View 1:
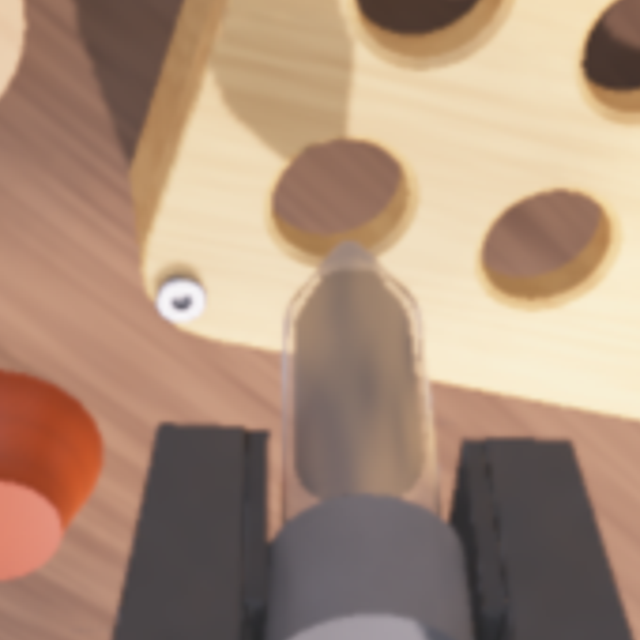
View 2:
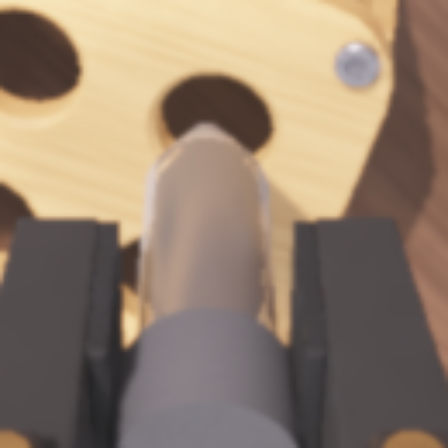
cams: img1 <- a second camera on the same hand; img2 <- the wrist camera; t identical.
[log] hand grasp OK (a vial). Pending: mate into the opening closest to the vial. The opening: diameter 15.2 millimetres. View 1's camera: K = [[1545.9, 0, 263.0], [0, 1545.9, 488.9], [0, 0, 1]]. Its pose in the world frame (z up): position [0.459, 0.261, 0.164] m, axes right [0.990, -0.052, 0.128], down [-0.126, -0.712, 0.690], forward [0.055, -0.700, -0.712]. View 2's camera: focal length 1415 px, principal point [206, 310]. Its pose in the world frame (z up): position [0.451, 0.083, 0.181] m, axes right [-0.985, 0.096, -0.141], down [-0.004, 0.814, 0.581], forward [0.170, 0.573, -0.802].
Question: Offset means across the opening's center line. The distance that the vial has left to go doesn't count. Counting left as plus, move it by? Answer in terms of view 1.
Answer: -0.7 mm
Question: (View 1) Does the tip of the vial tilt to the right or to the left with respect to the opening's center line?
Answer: right
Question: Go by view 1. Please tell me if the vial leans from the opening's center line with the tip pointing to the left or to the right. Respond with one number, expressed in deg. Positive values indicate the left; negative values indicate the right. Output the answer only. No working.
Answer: -7
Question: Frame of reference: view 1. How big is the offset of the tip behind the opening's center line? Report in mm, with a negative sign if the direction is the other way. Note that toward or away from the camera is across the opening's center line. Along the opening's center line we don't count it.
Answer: 2.4
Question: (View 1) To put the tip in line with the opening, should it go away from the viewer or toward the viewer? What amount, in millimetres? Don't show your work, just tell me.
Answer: toward, 2.4 mm
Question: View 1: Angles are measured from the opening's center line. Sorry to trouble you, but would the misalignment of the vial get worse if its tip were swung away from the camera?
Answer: Yes
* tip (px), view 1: [348, 254]
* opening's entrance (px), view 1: [341, 204]
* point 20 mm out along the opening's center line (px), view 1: [374, 318]
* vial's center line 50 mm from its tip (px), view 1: [365, 601]
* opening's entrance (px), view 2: [213, 132]
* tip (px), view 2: [206, 136]
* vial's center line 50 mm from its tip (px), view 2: [206, 406]
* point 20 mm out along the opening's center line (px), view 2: [189, 216]
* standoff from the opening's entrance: 5.6 mm
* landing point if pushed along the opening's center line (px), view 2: [213, 114]
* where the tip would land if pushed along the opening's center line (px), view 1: [340, 224]
